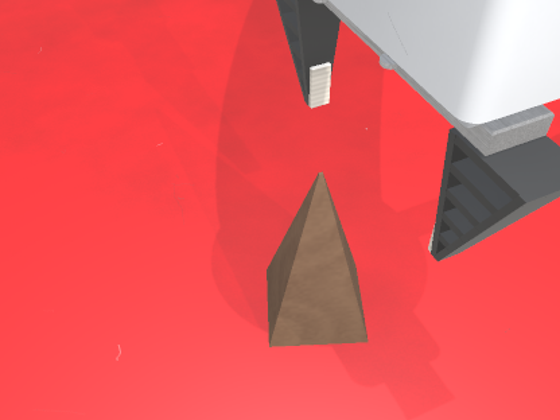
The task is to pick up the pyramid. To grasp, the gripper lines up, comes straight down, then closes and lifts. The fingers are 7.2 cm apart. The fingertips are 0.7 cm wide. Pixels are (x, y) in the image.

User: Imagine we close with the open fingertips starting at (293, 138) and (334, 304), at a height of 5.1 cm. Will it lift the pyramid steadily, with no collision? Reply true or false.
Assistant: true
